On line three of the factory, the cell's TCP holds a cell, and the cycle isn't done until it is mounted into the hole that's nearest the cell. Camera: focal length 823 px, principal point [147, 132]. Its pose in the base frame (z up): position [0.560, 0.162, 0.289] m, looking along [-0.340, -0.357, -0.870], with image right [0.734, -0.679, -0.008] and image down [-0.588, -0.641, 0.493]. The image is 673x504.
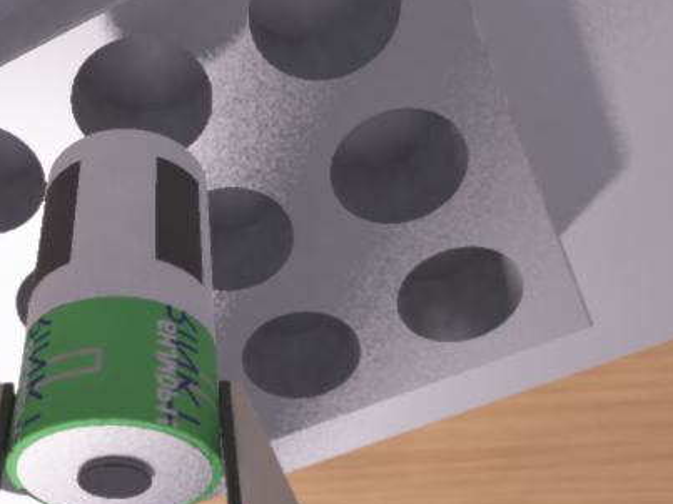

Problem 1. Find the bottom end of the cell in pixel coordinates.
[127, 186]

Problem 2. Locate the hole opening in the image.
[141, 101]

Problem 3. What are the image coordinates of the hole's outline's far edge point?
[138, 162]

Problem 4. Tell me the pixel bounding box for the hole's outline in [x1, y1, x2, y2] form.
[70, 36, 212, 162]

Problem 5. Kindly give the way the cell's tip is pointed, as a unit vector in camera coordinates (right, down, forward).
[0.01, -0.67, 0.74]

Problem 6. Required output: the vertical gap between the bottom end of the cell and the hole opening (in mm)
29

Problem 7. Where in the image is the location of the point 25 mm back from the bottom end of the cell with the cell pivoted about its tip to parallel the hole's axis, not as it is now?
[123, 262]

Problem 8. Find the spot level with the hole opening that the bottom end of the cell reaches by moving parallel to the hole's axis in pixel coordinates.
[130, 119]

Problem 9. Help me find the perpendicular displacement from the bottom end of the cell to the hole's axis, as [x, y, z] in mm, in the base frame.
[5.0, 1.6, 0.0]

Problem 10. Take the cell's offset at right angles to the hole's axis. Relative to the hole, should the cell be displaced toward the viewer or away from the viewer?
Toward the viewer

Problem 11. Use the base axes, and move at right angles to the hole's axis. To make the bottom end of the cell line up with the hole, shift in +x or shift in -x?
+x

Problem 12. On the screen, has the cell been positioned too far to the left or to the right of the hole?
It has been positioned too far to the left.

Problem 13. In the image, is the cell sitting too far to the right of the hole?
No

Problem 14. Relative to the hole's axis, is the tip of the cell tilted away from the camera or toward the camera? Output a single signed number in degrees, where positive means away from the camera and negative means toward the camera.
-13

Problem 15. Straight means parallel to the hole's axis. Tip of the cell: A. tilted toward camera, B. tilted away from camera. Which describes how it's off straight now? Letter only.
A

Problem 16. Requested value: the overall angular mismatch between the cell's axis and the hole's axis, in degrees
13
